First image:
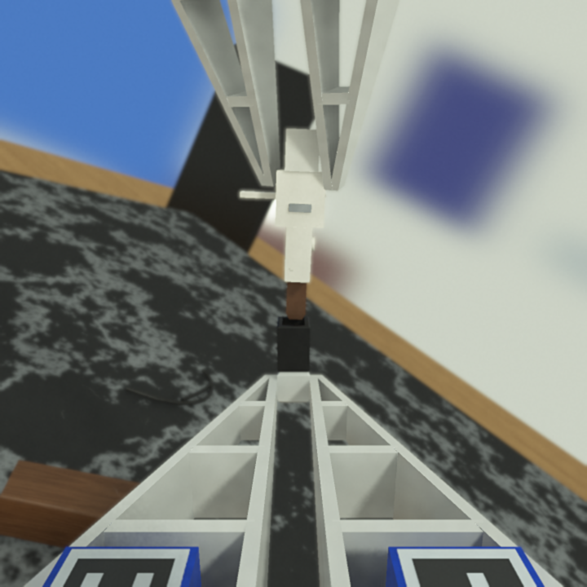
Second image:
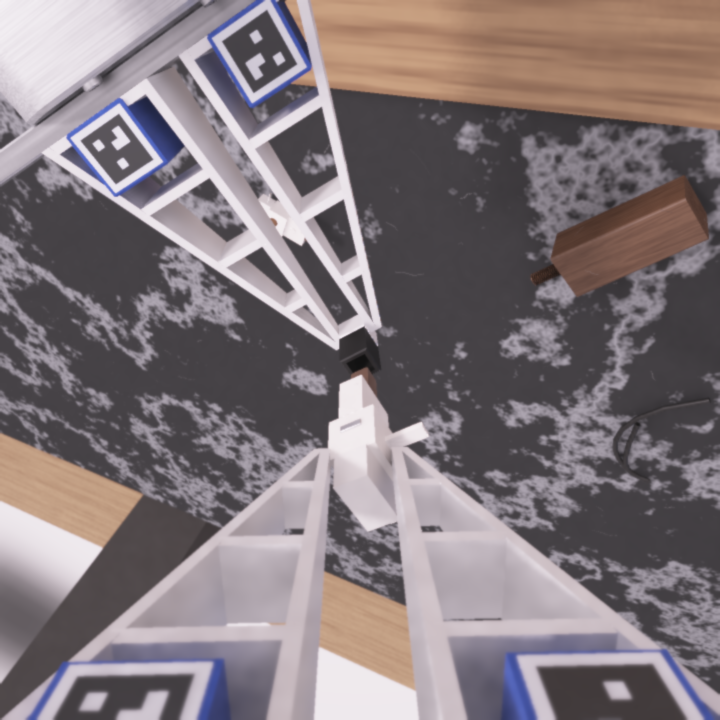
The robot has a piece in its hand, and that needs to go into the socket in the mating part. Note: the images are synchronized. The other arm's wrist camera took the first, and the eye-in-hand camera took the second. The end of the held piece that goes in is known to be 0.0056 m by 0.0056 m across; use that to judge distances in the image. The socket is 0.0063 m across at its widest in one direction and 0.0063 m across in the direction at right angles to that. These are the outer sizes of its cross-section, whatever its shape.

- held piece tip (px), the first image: [295, 317]
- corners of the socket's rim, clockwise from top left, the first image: [282, 317], [304, 317], [304, 325], [282, 325]
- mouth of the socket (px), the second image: [360, 366]
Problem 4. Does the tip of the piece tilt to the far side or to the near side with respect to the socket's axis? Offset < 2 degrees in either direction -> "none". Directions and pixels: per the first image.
none
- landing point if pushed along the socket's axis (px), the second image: [363, 373]
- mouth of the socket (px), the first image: [293, 321]
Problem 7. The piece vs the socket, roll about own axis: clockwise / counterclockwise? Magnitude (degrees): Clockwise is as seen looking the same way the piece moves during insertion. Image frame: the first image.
clockwise, 1 degree
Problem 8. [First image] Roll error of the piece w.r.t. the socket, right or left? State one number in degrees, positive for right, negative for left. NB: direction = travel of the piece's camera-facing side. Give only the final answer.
-1
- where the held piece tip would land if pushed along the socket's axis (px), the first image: [295, 317]
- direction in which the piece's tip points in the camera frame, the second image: [-0.01, -0.55, 0.83]
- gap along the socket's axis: 0.2 mm
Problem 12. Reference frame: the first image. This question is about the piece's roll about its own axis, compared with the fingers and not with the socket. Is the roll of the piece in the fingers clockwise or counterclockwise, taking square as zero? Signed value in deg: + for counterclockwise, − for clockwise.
+27
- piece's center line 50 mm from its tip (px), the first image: [303, 133]
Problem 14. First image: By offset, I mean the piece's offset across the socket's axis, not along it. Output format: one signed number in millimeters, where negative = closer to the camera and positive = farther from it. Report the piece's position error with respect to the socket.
2.7
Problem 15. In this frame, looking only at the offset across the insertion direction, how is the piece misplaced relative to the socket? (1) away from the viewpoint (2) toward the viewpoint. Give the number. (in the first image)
1
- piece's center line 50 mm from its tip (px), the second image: [367, 502]
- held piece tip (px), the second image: [363, 374]
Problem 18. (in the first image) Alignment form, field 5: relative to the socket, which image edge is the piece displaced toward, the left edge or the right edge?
Right edge
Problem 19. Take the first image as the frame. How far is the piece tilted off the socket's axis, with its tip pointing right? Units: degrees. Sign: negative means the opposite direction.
-2
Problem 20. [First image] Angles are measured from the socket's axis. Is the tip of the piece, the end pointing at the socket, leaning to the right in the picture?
No
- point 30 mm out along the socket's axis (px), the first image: [293, 214]
